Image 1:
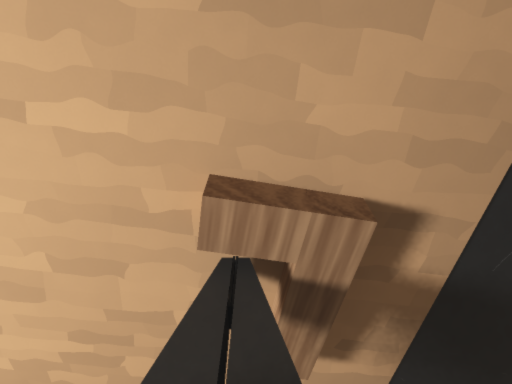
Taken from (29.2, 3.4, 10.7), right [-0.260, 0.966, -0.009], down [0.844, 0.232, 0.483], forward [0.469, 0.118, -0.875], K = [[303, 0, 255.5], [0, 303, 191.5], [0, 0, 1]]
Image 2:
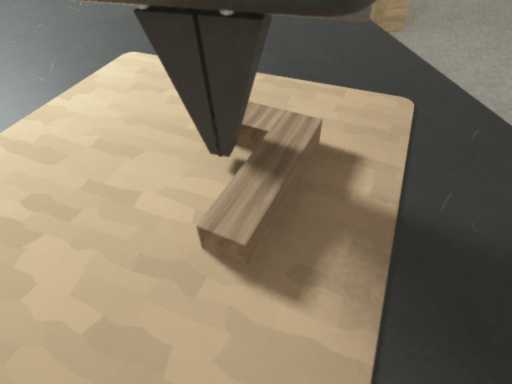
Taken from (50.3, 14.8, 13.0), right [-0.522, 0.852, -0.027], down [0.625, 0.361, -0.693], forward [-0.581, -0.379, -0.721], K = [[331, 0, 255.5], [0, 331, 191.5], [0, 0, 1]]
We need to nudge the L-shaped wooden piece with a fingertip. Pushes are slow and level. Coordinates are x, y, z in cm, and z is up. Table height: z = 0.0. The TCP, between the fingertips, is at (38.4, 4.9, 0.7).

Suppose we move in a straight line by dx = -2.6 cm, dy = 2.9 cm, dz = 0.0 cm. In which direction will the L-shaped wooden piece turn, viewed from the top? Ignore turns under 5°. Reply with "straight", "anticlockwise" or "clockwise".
clockwise

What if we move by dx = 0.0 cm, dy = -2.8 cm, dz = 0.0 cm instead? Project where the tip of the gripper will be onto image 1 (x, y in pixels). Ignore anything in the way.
(172, 253)
